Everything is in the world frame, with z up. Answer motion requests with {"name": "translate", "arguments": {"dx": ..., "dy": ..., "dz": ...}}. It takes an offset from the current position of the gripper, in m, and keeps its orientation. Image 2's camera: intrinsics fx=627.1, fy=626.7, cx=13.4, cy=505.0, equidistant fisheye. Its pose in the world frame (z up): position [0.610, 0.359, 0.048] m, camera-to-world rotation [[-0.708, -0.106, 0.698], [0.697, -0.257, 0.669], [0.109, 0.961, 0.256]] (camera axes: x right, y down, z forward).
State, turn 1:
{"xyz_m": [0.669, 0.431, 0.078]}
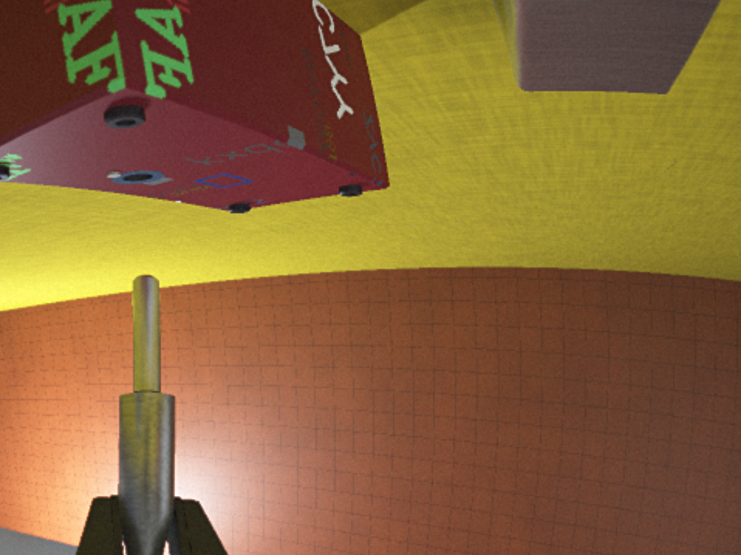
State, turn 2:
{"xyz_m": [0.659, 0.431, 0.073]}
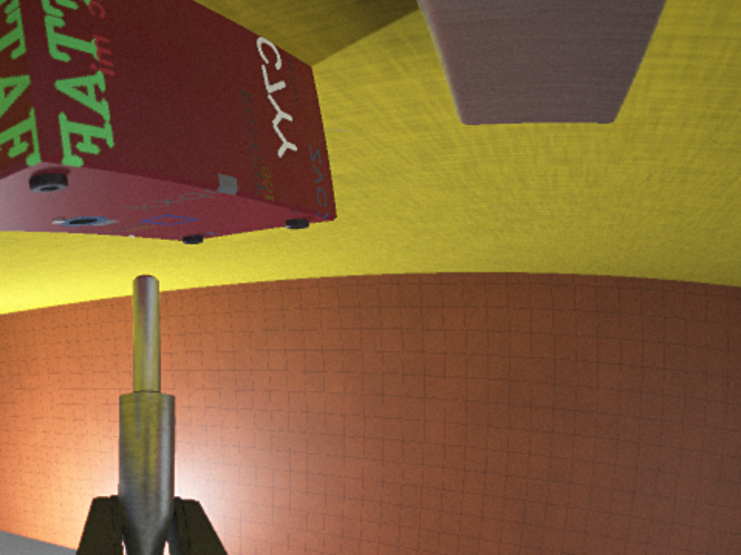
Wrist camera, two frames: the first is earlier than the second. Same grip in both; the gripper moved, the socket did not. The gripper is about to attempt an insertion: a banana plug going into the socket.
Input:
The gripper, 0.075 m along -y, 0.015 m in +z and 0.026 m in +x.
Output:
{"name": "translate", "arguments": {"dx": 0.026, "dy": -0.075, "dz": 0.015}}
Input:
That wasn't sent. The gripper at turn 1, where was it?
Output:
[0.669, 0.431, 0.078]
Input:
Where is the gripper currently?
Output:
[0.659, 0.431, 0.073]
